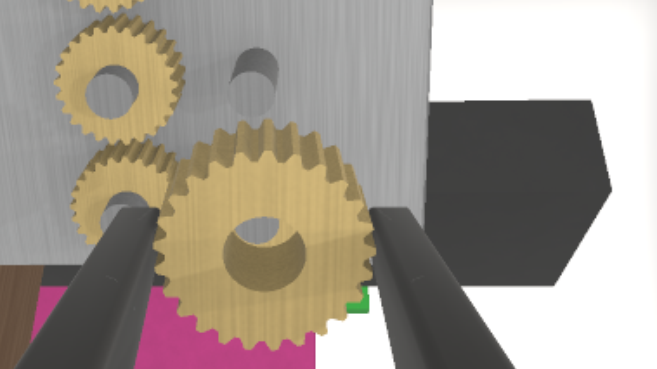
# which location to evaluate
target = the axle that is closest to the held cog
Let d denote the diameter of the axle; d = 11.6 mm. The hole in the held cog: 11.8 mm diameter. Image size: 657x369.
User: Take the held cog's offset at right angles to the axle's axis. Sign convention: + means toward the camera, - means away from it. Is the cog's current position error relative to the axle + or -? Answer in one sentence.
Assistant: The error is +.
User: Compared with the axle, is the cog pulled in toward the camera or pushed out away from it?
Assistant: Pulled in
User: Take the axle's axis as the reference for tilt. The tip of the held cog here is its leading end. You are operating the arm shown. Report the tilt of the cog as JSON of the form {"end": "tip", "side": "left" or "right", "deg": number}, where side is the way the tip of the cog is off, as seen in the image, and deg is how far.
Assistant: {"end": "tip", "side": "left", "deg": 3}
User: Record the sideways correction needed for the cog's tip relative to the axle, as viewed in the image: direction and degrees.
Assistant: Right, 3°
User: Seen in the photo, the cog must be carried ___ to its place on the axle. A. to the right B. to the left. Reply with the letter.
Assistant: B
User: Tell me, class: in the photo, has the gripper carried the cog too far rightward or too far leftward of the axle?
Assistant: It has carried it too far rightward.
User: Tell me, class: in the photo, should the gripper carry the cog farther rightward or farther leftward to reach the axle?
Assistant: It should carry it farther leftward.
